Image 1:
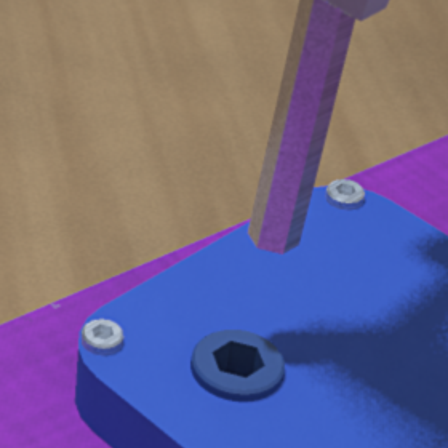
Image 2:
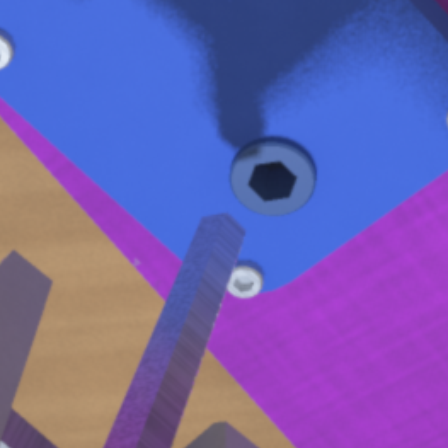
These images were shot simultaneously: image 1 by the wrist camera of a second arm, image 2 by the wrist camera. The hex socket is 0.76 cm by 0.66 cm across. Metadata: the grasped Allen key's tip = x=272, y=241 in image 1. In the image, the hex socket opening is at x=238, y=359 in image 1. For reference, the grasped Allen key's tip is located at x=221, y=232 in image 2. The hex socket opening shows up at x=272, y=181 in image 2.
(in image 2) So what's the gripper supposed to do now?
Tilt the grasped Allen key's tail end 5° right and 3° away from the camera, pivoting on its leading end. Turn it 3° clockwise, as seen from its tail end. Shift the grasped Allen key 5.7 mm right and 2.2 mm away from the camera. Then slide it straight in.
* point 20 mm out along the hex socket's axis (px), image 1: x=255, y=250
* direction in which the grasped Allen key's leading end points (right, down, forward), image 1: [-0.08, 0.81, 0.58]
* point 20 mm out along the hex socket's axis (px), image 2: x=259, y=265
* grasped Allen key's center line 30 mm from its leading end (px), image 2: x=164, y=381
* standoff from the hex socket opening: 17.3 mm
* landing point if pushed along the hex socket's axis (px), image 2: x=236, y=162
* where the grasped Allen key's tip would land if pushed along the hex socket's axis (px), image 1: x=257, y=334
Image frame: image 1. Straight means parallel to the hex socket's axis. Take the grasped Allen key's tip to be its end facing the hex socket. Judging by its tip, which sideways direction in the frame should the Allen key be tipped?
Right
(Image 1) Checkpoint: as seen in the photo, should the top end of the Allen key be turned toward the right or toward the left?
left
